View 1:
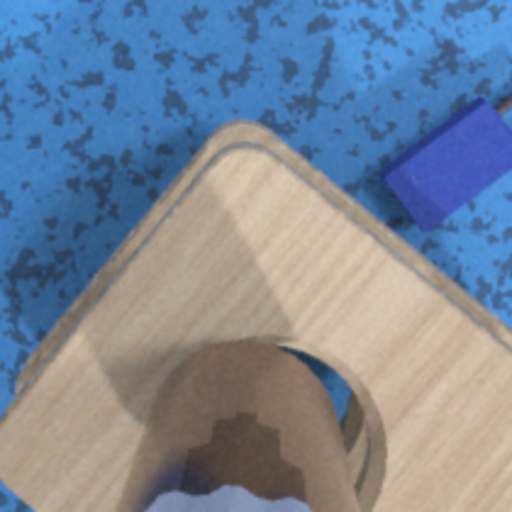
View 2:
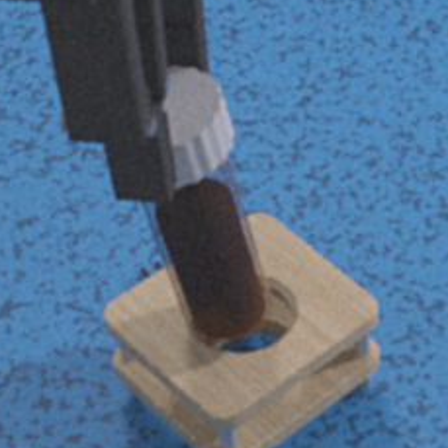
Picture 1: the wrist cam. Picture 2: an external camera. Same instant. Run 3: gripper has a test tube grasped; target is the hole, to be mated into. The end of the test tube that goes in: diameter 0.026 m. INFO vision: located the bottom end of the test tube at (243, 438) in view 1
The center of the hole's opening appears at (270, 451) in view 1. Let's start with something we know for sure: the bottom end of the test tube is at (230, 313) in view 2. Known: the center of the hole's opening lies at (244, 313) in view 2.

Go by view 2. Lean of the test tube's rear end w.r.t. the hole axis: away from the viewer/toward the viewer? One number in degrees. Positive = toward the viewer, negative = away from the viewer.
0.0
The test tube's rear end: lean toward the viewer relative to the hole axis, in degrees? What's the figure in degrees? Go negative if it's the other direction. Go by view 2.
0.0
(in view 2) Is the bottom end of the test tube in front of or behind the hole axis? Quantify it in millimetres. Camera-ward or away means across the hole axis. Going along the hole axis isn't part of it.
2.7 mm in front
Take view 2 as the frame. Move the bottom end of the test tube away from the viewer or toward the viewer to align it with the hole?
away
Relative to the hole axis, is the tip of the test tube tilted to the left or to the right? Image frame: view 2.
right
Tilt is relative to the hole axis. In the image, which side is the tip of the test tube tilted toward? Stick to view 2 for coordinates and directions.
Right
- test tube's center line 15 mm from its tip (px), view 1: (241, 474)
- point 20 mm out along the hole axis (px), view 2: (239, 268)
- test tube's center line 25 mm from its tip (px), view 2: (211, 258)
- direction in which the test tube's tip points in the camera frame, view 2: [0.07, 0.72, 0.69]
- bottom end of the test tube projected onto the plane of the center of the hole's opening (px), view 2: (231, 321)
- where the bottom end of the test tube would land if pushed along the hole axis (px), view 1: (242, 426)
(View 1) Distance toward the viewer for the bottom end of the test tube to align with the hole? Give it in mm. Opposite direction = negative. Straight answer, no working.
-3.6
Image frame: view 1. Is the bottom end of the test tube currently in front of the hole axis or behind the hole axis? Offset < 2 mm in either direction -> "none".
in front
